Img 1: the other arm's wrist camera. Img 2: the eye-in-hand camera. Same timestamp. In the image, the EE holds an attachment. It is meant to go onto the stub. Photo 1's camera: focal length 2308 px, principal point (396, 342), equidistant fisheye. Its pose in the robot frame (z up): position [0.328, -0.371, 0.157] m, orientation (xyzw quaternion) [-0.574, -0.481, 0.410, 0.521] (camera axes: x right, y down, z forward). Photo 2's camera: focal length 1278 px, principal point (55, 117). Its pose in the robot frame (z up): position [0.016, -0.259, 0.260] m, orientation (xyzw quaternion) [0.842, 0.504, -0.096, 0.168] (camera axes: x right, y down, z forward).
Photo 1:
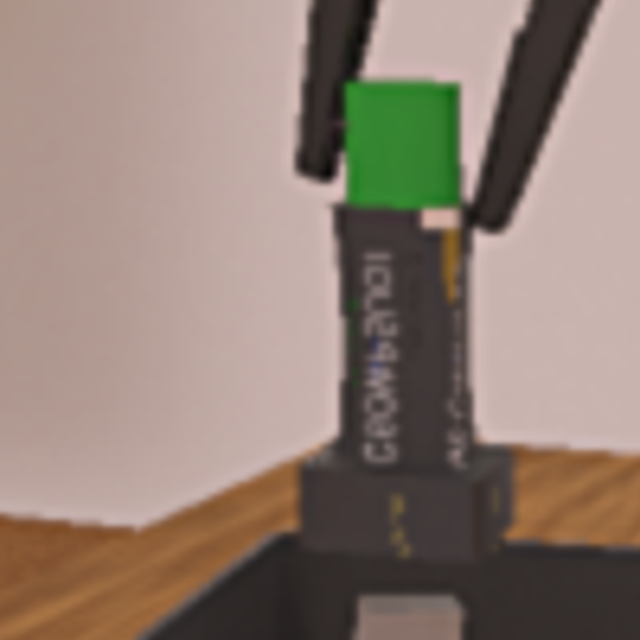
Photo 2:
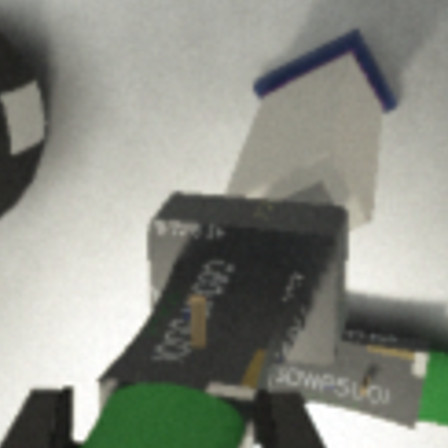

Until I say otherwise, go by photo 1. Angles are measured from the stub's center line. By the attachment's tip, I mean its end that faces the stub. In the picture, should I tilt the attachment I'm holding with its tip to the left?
Yes
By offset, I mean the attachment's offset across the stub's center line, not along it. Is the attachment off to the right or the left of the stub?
It's off to the left.
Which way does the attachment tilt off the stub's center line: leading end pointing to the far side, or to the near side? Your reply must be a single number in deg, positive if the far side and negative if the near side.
-2
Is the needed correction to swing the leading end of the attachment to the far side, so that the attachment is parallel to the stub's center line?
yes
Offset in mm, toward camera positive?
-6 mm
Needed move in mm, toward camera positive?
6 mm
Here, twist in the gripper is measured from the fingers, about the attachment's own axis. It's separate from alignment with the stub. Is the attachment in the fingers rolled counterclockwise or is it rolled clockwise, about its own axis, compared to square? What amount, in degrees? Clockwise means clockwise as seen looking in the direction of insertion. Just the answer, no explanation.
0°
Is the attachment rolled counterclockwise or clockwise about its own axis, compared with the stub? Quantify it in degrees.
clockwise, 30°
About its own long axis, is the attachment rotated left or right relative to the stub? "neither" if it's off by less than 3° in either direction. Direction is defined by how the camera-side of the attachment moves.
left
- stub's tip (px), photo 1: (410, 604)
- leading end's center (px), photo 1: (408, 536)
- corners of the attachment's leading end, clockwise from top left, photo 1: (295, 548), (342, 511), (517, 525), (479, 564)
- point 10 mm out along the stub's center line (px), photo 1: (415, 530)
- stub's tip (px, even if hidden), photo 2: (280, 273)
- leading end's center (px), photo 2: (256, 259)
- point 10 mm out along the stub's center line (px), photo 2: (272, 304)
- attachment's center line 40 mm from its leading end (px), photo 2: (181, 404)
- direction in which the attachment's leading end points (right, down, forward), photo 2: [0.34, -0.28, 0.90]
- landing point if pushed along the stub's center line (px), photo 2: (262, 238)
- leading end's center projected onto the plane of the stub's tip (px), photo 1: (404, 588)
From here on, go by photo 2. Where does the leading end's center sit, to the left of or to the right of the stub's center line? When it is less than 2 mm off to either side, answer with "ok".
left
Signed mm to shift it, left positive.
-4 mm
